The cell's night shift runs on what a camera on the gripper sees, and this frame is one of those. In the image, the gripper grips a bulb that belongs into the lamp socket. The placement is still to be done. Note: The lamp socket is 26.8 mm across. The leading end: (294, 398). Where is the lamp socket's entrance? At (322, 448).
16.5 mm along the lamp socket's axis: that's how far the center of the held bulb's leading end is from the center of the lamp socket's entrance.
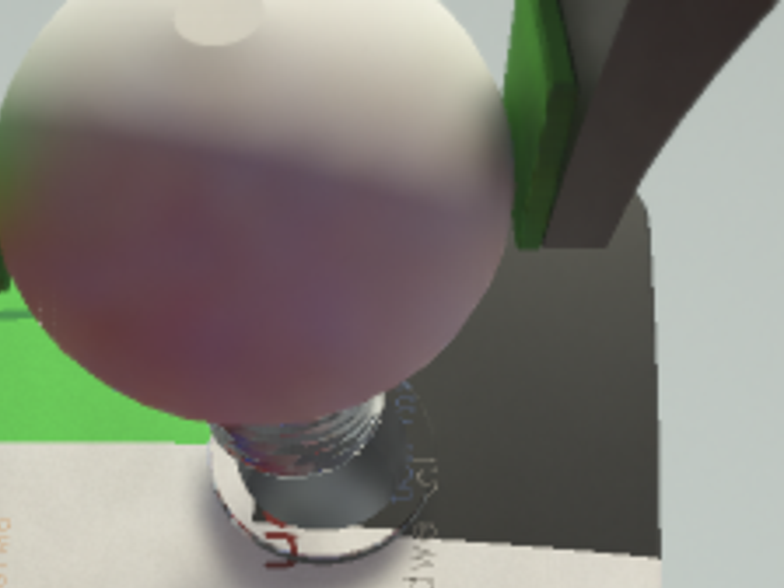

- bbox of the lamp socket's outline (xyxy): [235, 370, 408, 530]
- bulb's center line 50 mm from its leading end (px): (259, 212)
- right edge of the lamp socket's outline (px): (408, 448)
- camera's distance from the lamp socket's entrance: 18.1 cm
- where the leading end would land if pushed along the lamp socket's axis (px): (296, 436)
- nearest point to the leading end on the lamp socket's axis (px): (322, 411)
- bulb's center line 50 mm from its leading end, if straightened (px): (285, 221)
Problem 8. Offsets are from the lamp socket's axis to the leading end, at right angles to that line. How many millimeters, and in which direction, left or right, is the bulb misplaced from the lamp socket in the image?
3.9 mm, left
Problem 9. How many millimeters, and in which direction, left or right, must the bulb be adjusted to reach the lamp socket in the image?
3.9 mm, right
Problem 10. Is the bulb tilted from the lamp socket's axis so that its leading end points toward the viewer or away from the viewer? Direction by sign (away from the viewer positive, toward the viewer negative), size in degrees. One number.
-1
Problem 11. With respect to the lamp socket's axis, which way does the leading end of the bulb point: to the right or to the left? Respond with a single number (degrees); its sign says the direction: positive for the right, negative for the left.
3
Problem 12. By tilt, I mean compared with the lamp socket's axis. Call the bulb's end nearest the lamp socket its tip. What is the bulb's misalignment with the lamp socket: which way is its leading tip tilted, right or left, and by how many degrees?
Right, 3 degrees
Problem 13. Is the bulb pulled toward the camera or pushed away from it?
pushed
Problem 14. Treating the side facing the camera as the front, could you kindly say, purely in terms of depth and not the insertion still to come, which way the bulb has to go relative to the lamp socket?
Toward the front
